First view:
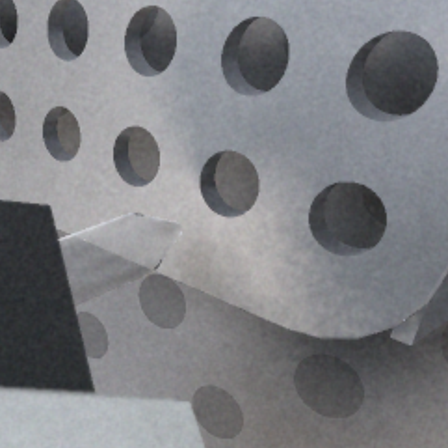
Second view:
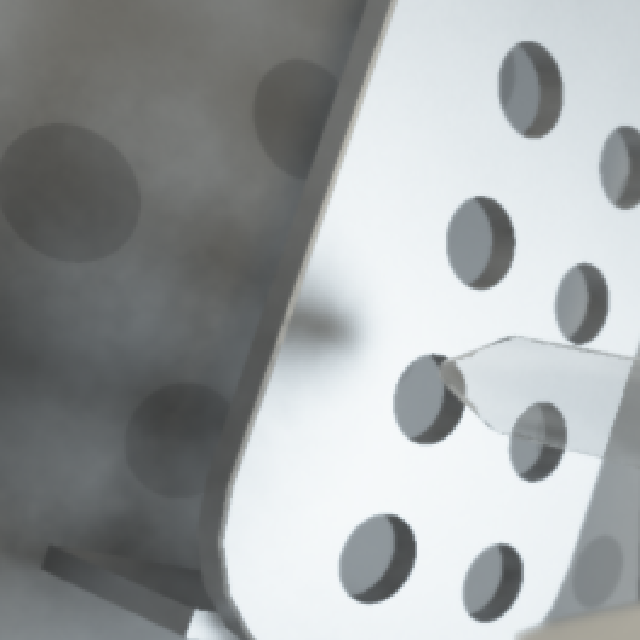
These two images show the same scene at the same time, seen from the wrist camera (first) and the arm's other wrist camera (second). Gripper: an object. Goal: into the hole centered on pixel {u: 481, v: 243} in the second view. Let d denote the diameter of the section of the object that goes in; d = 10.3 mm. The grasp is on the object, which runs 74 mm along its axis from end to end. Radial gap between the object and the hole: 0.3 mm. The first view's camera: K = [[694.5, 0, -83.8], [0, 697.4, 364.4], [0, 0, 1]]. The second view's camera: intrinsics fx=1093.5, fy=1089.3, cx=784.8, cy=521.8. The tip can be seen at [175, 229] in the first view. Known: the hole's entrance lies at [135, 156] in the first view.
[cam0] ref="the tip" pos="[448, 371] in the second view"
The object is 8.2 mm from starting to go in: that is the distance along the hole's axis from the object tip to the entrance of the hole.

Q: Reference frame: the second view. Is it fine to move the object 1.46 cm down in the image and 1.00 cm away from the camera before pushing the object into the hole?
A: Not yet. That move goes the wrong way. Move the object 1.46 cm up in the image and 1.00 cm away from the camera. Then push it straight in.
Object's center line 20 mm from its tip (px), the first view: [88, 264]
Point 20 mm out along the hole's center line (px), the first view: [55, 184]
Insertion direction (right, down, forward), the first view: [0.82, -0.36, 0.44]
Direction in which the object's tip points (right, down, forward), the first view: [0.83, -0.35, 0.44]
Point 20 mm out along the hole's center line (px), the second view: [613, 262]
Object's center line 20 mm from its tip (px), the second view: [591, 402]
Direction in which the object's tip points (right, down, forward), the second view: [-0.85, -0.22, 0.48]
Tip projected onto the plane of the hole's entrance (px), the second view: [396, 360]
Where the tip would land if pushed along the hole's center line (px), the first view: [207, 216]
